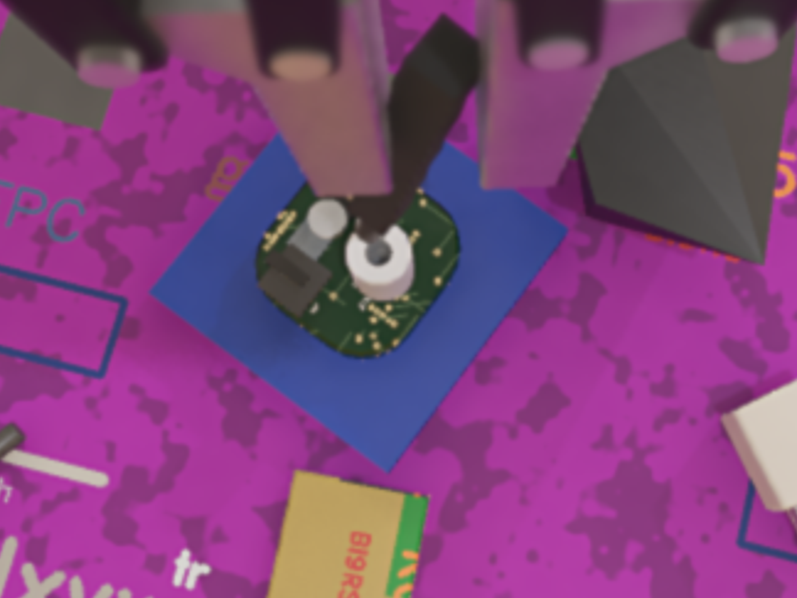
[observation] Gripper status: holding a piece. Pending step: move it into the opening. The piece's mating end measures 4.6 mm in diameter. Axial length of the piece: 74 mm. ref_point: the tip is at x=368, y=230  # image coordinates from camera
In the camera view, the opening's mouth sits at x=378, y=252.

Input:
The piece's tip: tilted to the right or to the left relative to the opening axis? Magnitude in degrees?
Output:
Left, 10°
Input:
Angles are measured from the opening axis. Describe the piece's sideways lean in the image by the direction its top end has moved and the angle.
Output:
Right, 10°
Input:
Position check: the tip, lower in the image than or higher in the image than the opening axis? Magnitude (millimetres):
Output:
Lower, 1.4 mm
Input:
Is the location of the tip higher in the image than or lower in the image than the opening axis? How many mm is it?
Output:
Lower, 1.4 mm
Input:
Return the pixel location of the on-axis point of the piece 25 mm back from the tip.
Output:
x=387, y=188
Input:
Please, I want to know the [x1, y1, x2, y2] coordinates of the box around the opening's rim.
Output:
[363, 238, 392, 266]
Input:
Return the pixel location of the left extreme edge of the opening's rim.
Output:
x=363, y=252
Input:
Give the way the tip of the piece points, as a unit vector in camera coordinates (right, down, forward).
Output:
[-0.19, 0.19, 0.96]
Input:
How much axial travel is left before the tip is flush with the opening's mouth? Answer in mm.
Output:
Unclear from nearly end-on: probably 10 to 33 mm. A look from the side would help.
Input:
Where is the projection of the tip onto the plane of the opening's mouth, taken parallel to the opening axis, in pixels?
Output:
x=377, y=260
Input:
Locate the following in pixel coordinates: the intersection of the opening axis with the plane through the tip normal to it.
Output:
x=369, y=222
